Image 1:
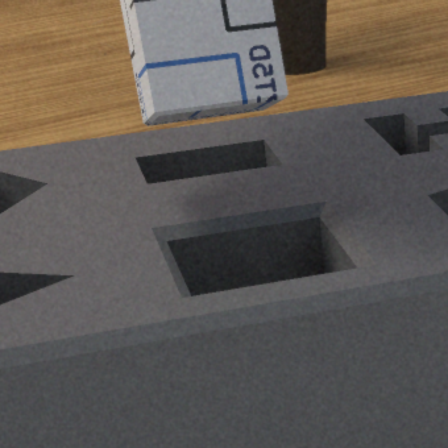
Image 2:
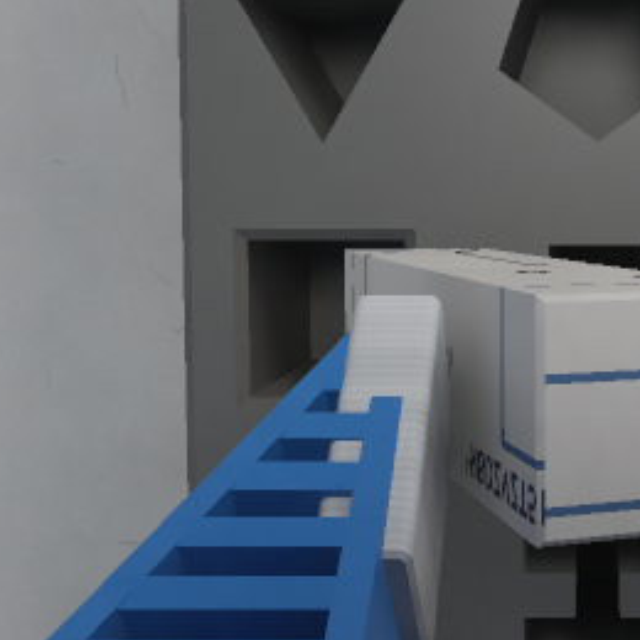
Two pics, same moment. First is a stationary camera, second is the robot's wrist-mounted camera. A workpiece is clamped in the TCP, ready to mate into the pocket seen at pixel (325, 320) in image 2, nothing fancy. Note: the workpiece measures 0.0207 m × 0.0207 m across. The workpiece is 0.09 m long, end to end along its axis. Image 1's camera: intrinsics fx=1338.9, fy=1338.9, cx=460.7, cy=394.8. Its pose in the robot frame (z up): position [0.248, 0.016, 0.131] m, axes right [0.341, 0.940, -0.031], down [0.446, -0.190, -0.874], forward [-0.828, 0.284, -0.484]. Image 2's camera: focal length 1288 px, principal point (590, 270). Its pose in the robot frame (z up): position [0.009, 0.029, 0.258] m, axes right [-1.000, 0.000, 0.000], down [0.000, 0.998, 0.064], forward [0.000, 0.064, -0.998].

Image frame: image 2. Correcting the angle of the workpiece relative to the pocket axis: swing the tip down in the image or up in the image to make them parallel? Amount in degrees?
Up, 0.3°
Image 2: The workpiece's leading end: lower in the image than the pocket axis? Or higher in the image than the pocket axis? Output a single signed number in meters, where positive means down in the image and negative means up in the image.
-0.002
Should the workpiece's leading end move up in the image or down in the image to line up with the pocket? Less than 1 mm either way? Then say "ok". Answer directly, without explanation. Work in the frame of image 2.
Down
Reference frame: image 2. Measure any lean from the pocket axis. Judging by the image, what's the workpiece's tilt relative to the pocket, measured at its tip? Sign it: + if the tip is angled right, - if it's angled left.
-20.6°
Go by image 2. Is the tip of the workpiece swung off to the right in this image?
No.
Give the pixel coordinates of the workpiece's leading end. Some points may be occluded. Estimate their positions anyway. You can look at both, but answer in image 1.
(214, 113)
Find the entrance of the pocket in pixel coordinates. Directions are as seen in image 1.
(259, 245)
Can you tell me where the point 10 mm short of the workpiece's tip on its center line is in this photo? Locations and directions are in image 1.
(202, 49)
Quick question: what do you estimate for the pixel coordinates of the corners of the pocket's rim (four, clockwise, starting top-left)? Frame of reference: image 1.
(164, 230), (318, 206), (361, 262), (192, 290)
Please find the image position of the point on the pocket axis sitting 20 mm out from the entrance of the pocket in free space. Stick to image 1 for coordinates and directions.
(246, 121)
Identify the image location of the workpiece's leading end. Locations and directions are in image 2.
(414, 318)
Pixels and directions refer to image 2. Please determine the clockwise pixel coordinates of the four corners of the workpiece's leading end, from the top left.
(347, 254), (477, 251), (478, 380), (349, 387)
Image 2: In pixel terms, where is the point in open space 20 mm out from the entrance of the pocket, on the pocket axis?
(297, 334)
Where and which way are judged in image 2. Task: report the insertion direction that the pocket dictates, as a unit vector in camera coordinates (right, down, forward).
[0.00, -0.06, 1.00]
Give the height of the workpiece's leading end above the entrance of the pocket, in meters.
0.017 m
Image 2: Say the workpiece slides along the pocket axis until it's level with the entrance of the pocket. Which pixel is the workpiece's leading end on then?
(428, 307)
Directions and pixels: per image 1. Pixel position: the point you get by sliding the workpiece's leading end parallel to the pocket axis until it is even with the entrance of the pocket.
(226, 212)
